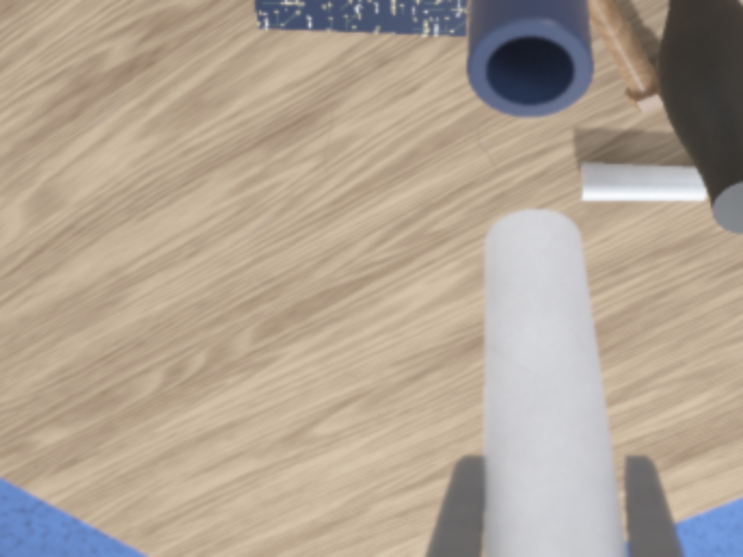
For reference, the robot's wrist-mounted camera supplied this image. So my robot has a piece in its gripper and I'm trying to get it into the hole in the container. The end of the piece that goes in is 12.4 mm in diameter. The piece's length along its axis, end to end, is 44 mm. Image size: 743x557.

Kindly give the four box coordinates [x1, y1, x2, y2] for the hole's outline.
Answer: [485, 35, 575, 105]
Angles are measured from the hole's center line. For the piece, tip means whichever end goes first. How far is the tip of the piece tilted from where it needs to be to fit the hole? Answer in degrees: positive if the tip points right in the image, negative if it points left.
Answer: -2°
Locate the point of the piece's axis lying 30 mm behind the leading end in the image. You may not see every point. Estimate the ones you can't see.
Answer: (549, 478)
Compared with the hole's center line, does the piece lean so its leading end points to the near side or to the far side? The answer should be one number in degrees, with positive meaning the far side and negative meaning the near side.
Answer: -1
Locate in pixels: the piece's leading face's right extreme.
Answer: (580, 239)
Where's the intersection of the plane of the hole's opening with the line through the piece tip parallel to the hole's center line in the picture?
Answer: (530, 71)
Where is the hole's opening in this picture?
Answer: (530, 71)
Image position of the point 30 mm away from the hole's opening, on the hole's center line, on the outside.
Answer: (532, 226)
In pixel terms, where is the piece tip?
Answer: (533, 242)
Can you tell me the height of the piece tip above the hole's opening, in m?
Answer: 0.033 m
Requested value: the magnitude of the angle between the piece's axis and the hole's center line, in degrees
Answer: 3 degrees
